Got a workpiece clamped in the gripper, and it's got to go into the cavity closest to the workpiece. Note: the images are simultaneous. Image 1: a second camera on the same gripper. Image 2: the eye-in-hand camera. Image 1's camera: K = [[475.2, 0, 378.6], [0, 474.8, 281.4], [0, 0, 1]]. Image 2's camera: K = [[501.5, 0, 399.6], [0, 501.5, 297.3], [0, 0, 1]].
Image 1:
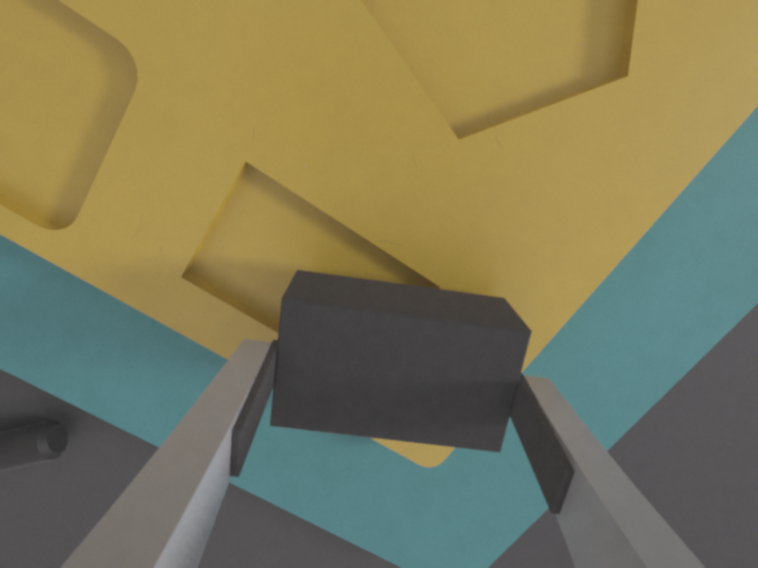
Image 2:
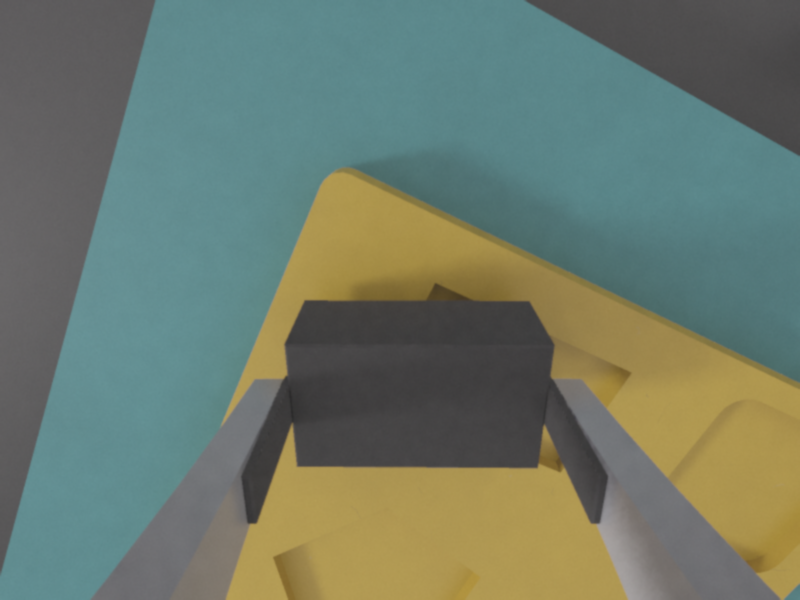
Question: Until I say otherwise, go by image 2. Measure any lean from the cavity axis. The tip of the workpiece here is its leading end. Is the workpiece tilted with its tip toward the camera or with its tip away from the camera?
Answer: It's tilted 3° with its tip toward the camera.
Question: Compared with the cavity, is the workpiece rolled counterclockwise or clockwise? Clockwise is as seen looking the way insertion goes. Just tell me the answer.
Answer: counterclockwise
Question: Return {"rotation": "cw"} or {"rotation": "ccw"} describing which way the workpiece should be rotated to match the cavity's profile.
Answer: {"rotation": "cw"}
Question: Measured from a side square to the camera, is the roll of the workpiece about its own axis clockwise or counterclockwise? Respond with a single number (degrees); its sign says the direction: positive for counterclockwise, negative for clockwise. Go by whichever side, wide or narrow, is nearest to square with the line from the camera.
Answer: -3
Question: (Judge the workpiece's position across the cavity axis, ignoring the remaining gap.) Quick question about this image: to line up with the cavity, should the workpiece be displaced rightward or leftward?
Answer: It should be displaced rightward.
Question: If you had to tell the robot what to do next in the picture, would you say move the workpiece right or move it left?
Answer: I'd say move it right.
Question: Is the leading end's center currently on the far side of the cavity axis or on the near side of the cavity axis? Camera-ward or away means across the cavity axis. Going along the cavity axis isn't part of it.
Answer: near side
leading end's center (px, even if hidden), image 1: (392, 338)
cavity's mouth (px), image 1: (311, 282)
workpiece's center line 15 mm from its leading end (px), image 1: (395, 365)
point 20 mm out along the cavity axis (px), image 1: (298, 313)
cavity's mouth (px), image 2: (502, 384)
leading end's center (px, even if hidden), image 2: (415, 356)
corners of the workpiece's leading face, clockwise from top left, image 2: (307, 301), (526, 302), (515, 406), (315, 405)
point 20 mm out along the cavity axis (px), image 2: (519, 430)
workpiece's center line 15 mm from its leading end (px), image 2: (417, 390)
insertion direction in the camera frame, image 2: [0.00, -0.34, 0.94]
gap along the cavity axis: 5 mm
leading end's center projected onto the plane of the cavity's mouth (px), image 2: (415, 348)
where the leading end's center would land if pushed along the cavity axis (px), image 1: (392, 330)
